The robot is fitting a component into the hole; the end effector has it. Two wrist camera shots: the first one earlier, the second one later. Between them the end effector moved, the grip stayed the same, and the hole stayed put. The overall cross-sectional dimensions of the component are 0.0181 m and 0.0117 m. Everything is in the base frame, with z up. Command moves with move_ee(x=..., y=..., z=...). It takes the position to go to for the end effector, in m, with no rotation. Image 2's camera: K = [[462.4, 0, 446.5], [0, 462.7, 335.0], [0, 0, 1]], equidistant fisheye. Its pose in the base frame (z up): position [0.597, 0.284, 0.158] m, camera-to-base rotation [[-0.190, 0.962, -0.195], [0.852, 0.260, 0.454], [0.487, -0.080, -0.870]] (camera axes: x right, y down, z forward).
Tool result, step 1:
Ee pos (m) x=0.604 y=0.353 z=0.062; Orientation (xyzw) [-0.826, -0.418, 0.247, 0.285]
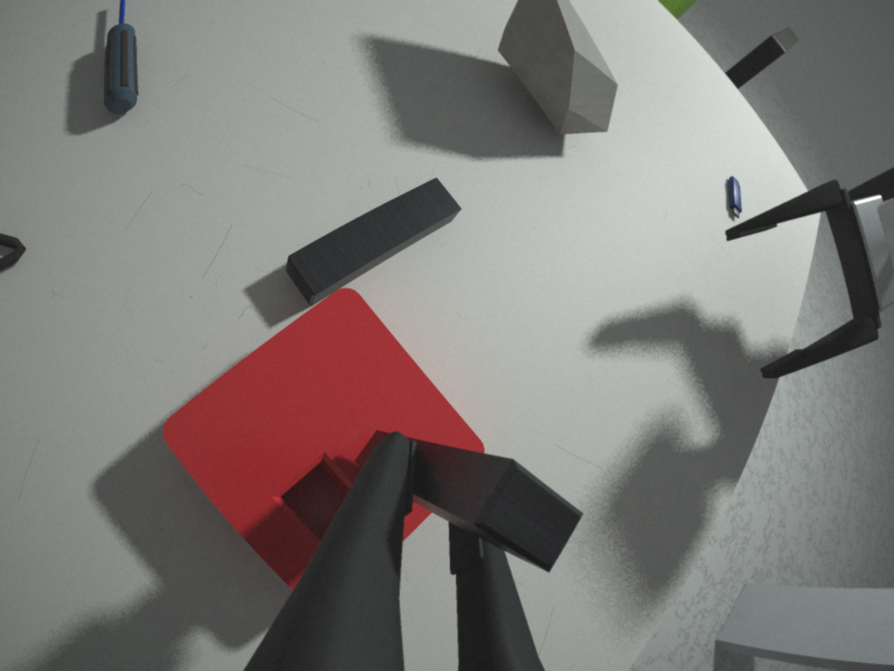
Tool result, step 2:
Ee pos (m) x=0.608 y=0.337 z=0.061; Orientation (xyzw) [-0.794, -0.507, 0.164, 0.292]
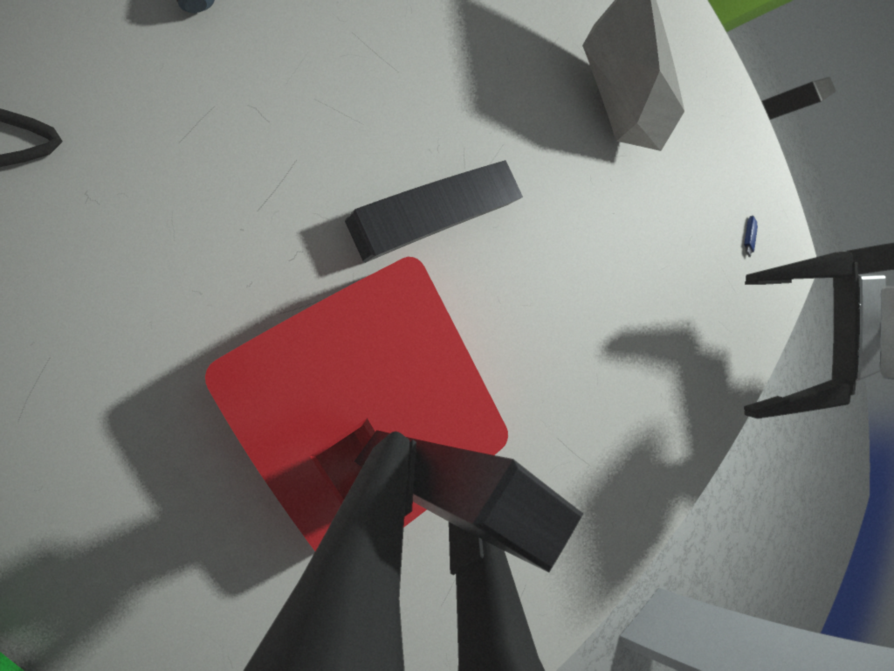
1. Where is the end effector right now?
x=0.608 y=0.337 z=0.061
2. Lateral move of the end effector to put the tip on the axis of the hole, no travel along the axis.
move_ee(x=0.613, y=0.331, z=0.061)
